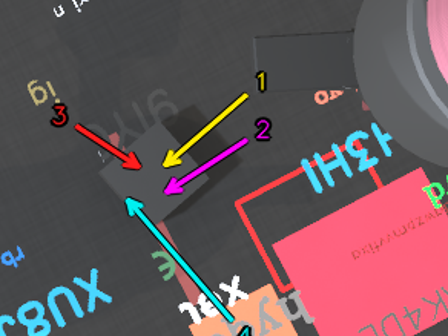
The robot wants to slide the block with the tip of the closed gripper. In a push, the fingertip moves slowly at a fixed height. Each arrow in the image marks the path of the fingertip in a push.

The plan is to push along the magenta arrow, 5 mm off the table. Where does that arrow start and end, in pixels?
From (245, 140) to (167, 191)

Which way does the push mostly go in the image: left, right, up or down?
left

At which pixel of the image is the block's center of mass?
(152, 175)

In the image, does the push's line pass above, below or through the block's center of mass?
Below it

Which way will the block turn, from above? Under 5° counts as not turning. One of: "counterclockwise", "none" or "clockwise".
clockwise
